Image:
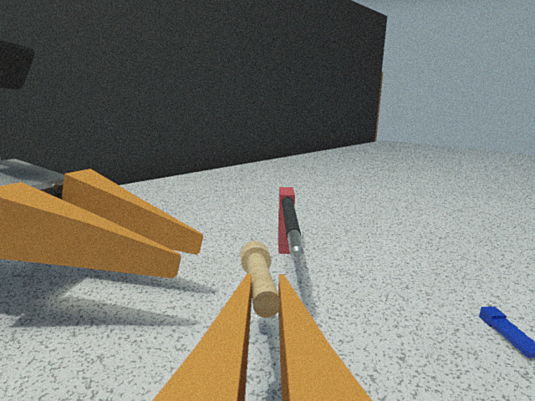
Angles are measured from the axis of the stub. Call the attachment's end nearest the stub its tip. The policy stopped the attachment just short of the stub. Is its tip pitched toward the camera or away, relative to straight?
Its tip is pitched away from the camera.

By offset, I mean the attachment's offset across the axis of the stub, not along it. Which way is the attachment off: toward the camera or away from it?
Toward the camera, 2.1 mm.

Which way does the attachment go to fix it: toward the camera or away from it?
Away from the camera, 2.1 mm.

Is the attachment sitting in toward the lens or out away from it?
in

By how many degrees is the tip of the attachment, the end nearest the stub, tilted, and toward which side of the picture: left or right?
7° to the left

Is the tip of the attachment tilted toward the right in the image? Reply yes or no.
no

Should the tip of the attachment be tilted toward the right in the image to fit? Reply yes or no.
yes

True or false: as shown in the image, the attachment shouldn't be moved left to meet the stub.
True
